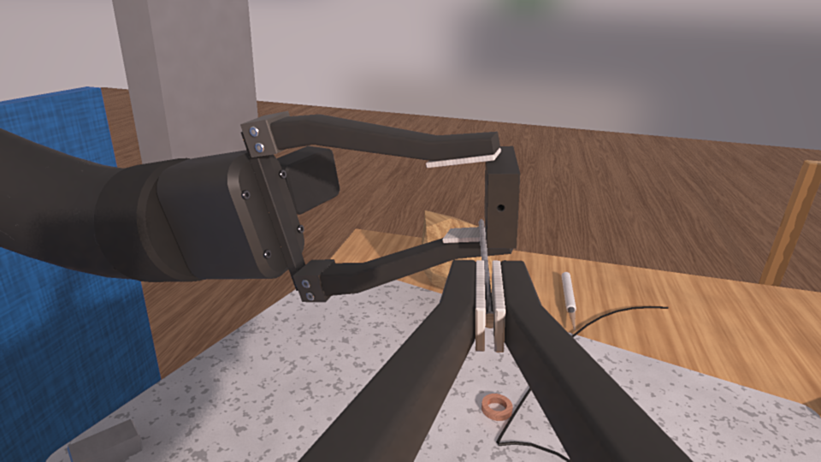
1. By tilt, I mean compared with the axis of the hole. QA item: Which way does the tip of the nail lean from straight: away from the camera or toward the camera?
The tip leans 2° away from the camera.
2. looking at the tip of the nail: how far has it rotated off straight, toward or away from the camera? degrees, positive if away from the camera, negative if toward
+2°
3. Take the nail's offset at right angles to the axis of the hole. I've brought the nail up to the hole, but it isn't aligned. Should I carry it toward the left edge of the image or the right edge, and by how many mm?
The right edge, 8.1 mm
